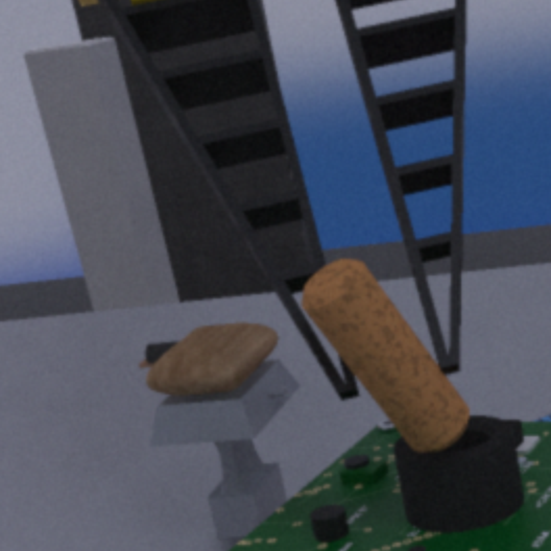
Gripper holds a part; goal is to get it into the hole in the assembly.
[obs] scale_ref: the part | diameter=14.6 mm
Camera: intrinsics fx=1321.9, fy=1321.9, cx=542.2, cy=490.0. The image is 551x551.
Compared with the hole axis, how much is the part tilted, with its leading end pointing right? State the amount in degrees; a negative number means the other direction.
+23.9
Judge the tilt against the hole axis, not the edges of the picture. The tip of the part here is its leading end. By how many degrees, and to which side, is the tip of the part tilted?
23.9° to the right
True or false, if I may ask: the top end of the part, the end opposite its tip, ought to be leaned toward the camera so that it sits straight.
False
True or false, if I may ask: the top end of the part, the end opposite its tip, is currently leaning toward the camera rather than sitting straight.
True
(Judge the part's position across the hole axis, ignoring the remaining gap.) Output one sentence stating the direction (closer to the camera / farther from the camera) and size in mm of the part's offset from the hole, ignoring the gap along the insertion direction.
The part is 10.6 mm closer to the camera.
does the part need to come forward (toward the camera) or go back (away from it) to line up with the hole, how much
back, 10.6 mm
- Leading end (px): (445, 434)
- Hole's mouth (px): (453, 437)
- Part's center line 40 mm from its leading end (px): (333, 286)
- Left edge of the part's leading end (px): (424, 446)
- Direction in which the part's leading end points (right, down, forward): [0.50, 0.69, 0.53]
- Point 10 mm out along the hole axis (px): (445, 393)
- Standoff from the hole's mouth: 4.8 mm
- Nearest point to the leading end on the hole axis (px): (449, 416)
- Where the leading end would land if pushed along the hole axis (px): (448, 455)
